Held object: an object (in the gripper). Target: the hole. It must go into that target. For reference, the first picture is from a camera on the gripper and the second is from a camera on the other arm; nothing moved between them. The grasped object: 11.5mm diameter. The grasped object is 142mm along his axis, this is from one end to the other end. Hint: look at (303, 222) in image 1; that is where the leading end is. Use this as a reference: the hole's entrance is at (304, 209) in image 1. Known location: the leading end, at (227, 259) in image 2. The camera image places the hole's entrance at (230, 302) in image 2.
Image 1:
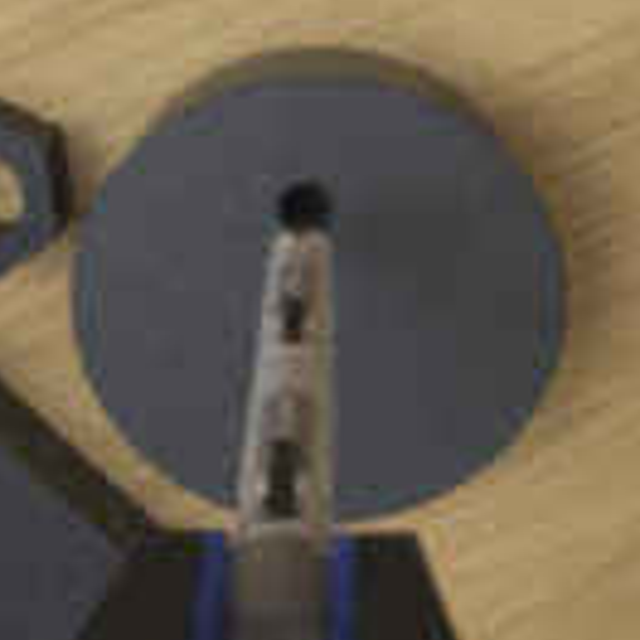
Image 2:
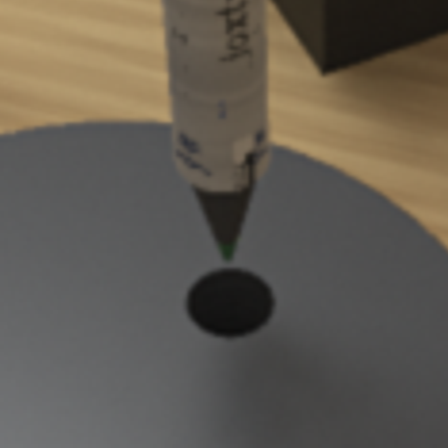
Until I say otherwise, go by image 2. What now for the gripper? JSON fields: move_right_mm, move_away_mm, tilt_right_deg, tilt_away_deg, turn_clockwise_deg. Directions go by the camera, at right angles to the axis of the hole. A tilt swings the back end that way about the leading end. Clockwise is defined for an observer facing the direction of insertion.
{"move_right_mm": 0.0, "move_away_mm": 0.0, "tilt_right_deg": 0, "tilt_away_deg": 0, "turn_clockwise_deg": 0}
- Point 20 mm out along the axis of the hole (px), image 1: (302, 239)
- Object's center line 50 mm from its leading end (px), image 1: (297, 315)
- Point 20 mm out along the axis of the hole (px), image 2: (225, 202)
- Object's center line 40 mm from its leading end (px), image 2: (215, 32)
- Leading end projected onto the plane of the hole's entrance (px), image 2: (230, 302)
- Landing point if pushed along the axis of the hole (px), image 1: (304, 209)
